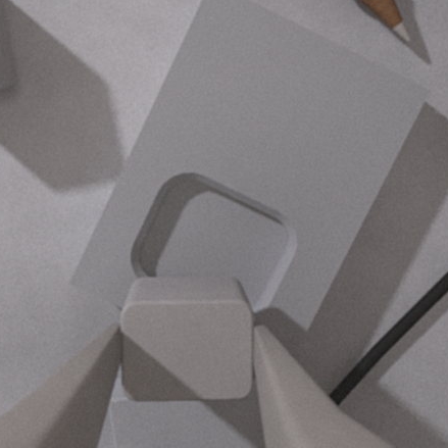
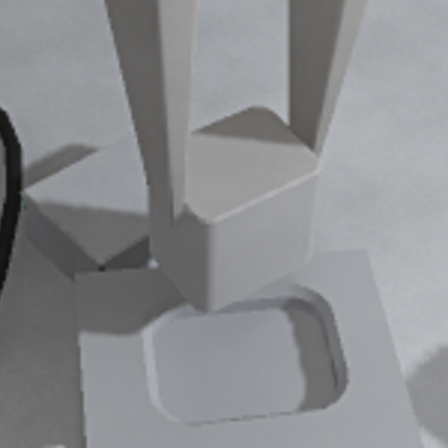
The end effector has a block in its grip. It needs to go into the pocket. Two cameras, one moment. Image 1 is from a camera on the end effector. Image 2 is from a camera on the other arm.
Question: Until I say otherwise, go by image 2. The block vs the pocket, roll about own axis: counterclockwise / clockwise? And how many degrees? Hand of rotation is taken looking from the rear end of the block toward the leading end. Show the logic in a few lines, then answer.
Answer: Across its leading end, its midline runs from (174, 282) to (285, 227)
Matched to the pocket, that would run from (164, 260) to (296, 248)
So it's rolled about 26° counterclockwise
So: counterclockwise, 26 degrees

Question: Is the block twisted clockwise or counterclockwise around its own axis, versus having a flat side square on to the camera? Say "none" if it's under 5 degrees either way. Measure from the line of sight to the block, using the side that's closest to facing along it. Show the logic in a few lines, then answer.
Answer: Across its leading end, its midline runs from (174, 282) to (285, 227)
Square to the camera, that would run from (164, 251) to (297, 256)
So it's rolled about 35° counterclockwise
So: counterclockwise

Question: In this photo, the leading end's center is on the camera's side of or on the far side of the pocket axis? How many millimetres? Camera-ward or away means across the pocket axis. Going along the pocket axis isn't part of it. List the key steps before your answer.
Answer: Leading end at (231, 254), pocket at (244, 350)
Gap along the axis ≈ 10.2 mm
Pushed straight in, it lands at (229, 286)
Its miss has a component of 63.2 px away from the camera
Scale that way ≈ 3.74 px/mm
Offset = 63.2 / 3.74 = 16.9 mm
So: far side, 16.9 mm

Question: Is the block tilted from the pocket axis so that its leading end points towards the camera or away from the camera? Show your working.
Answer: If it were straight, the block would be seen about 43° from end-on
It's seen about 40° from end-on
Its rear end leans 43 - 40 = 3° towards the camera, so its leading end points away from the camera
So: away

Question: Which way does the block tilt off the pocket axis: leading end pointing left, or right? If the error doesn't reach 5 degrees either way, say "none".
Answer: none

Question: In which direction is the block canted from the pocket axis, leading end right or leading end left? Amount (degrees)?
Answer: 0 degrees
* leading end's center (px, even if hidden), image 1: (186, 319)
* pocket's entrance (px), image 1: (213, 249)
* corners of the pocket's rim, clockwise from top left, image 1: (176, 170), (299, 229), (250, 327), (128, 270)
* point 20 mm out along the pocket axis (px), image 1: (215, 265)
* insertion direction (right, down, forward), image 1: [-0.01, -0.12, 0.99]
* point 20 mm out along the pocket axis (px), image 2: (248, 285)
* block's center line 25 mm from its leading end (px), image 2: (234, 169)
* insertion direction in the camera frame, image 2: [-0.10, 0.69, 0.72]
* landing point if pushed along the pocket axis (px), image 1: (187, 308)

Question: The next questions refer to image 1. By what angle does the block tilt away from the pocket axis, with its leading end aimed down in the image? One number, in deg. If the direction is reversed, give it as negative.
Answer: 2

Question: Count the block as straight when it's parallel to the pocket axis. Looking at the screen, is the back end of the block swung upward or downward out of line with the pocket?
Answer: upward

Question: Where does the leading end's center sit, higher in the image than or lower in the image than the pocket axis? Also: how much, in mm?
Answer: lower, 15.8 mm

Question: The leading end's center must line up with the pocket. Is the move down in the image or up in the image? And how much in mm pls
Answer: up, 15.8 mm
